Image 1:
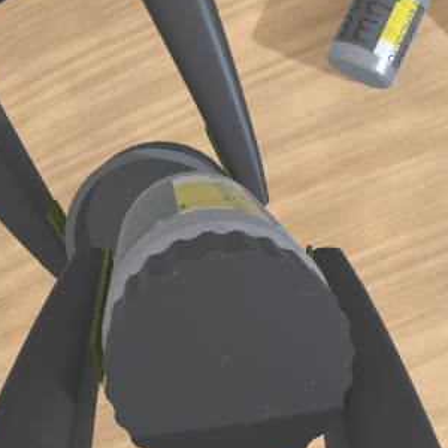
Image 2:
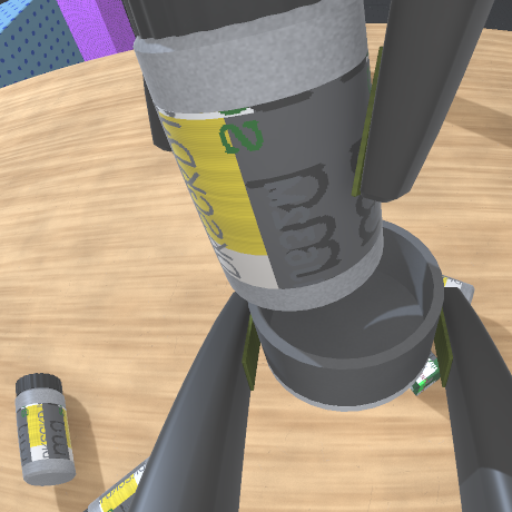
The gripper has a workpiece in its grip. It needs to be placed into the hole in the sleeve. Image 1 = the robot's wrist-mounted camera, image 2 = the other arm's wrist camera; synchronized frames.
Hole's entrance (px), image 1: (154, 240)
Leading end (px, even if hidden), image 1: (195, 245)
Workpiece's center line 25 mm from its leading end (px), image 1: (203, 272)
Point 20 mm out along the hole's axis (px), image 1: (147, 259)
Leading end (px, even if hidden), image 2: (303, 252)
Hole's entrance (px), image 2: (345, 281)
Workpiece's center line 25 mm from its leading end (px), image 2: (284, 175)
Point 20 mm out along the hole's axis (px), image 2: (343, 227)
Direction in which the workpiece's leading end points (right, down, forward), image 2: [0.11, 0.59, 0.80]
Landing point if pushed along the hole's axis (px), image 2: (305, 268)
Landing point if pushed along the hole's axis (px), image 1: (196, 239)

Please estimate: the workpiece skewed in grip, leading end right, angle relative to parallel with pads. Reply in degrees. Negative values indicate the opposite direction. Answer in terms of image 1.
-5.3

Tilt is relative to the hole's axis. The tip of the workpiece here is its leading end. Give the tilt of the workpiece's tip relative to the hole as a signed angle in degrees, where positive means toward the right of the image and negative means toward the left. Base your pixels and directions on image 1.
-5.3°

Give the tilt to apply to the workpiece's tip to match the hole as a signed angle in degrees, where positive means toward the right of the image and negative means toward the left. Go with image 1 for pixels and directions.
+5.3°

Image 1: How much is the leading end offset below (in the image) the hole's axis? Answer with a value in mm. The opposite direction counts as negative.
-0.2

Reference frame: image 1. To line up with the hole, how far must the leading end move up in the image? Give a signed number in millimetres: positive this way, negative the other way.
-0.2

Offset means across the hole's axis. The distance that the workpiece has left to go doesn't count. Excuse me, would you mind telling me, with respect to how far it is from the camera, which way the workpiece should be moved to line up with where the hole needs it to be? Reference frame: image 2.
Nearer the camera

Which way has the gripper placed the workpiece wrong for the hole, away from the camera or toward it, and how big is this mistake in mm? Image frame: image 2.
Away from the camera, 5.9 mm.
